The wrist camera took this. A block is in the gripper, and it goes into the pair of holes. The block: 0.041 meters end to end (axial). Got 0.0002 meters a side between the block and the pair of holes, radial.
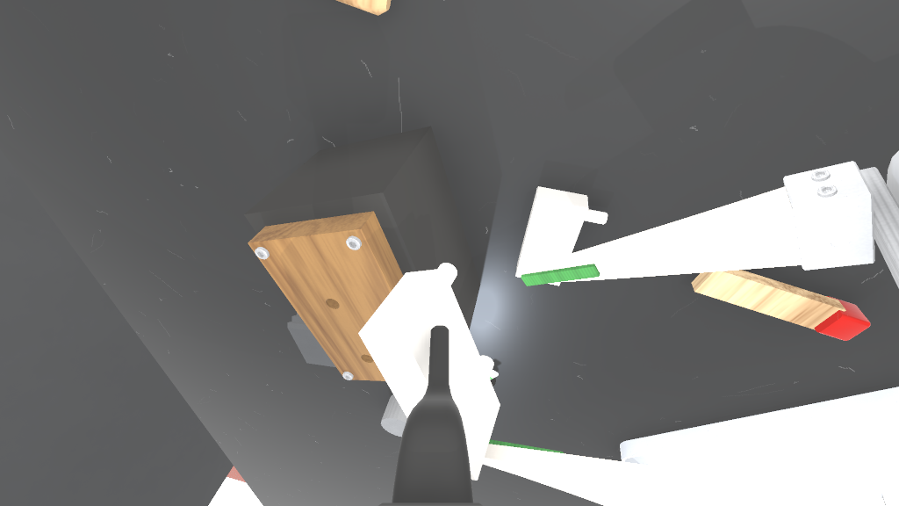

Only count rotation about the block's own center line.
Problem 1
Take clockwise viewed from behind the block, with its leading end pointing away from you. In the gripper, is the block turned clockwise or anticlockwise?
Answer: anticlockwise

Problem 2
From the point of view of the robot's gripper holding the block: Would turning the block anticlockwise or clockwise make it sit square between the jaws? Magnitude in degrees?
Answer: clockwise, 22.9°

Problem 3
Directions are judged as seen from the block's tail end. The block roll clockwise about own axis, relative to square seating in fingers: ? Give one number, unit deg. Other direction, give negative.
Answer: -22.9

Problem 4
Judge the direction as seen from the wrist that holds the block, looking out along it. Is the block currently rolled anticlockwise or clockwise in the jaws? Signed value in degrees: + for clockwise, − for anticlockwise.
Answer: -22.9
